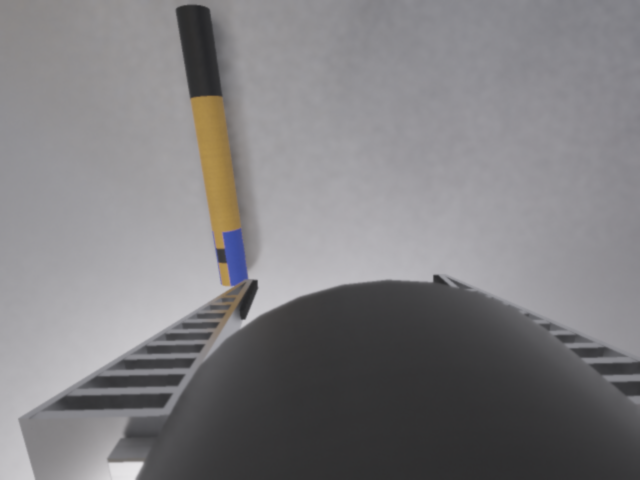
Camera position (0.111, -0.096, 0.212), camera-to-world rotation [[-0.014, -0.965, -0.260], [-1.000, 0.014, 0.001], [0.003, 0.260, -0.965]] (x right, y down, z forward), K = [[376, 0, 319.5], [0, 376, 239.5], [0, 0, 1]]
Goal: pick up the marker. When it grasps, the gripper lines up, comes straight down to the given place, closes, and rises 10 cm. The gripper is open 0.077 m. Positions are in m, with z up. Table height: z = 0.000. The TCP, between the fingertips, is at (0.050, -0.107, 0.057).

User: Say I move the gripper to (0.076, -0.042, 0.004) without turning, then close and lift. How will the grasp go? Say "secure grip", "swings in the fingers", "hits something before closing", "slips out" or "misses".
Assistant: secure grip
